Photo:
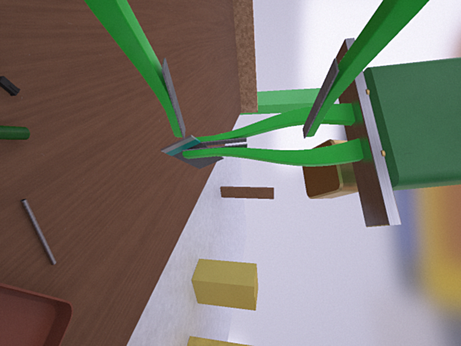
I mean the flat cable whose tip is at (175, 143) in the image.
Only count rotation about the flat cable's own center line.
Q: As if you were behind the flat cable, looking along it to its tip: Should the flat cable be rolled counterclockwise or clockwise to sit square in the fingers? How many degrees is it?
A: counterclockwise, 12 degrees
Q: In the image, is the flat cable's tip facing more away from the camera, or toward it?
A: toward
